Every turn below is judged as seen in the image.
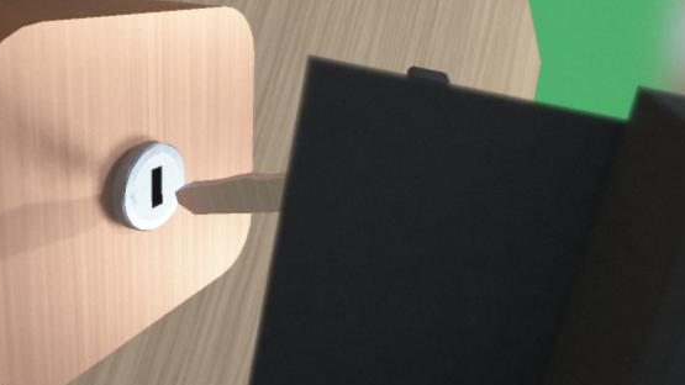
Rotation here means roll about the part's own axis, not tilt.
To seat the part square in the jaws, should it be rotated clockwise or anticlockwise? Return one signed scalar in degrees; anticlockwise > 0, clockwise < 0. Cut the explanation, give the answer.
-7.9
